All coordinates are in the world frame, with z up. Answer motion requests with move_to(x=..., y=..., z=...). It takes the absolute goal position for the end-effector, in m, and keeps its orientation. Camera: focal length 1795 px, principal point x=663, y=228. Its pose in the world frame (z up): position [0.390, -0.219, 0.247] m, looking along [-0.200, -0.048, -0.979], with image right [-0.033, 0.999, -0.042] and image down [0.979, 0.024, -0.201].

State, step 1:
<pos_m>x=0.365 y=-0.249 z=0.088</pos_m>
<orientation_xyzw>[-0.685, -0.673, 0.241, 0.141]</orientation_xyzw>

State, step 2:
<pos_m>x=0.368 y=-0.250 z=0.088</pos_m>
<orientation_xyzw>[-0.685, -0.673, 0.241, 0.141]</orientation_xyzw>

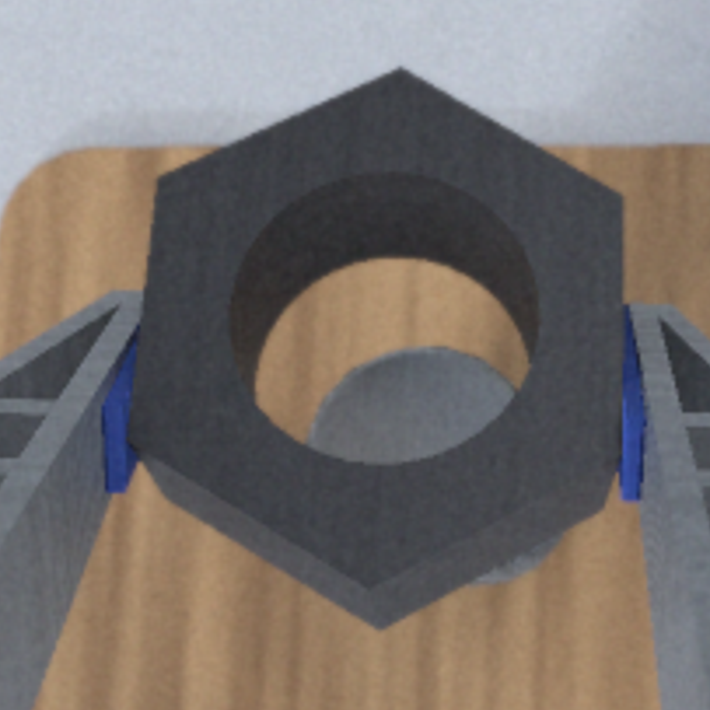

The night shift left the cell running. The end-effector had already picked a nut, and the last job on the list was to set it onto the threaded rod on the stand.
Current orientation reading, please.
[-0.685, -0.673, 0.241, 0.141]
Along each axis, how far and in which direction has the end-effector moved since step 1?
x=0.003 y=-0.001 z=0.000
